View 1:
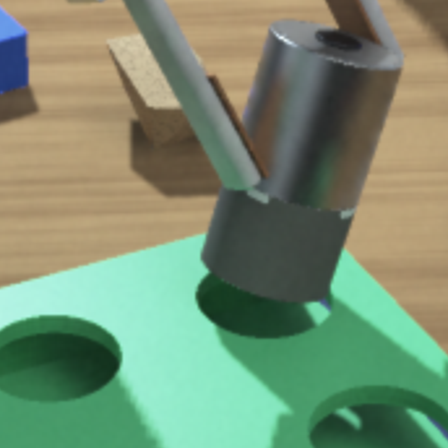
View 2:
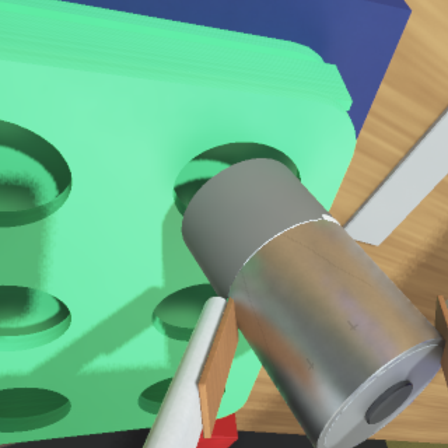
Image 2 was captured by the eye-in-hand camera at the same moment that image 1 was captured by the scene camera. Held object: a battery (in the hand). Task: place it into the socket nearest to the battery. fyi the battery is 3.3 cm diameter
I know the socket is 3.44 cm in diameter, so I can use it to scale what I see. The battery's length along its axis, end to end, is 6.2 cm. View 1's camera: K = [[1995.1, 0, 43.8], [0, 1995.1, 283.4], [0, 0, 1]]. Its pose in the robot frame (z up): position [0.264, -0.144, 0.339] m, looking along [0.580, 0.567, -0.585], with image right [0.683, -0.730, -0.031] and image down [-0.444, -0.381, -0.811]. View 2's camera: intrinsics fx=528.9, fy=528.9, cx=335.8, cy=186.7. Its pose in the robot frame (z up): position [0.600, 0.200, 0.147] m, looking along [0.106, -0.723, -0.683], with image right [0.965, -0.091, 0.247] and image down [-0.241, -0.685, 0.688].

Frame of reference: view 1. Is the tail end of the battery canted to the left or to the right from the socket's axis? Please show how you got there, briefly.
Leading end at (263, 274)
50 mm back along its center line: (323, 86)
If it were straight, that would be at (271, 100)
The difference has a component of 52.7 px to the right
At about 4.27 px/mm, that's 52.7 / 4.27 = 12.3 mm
Its tail end leans asin(12.3 / 50) = 14° that way, so its leading end points to the left
So: right
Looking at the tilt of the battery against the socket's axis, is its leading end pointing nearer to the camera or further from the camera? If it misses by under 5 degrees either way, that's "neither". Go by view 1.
nearer
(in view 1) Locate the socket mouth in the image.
(264, 296)
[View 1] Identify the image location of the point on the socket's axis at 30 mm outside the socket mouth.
(268, 196)
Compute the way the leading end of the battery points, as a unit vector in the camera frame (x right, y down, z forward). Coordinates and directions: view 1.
[-0.24, 0.90, 0.37]
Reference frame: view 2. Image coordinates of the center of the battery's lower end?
(240, 209)
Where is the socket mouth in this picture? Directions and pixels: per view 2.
(238, 191)
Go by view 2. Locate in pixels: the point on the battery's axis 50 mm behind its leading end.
(354, 356)
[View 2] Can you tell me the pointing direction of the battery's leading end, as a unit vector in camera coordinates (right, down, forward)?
[-0.57, -0.59, 0.57]
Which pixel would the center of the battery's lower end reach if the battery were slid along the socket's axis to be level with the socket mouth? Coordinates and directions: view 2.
(237, 191)
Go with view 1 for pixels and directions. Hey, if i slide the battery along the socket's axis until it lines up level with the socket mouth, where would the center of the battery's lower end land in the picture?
(262, 297)
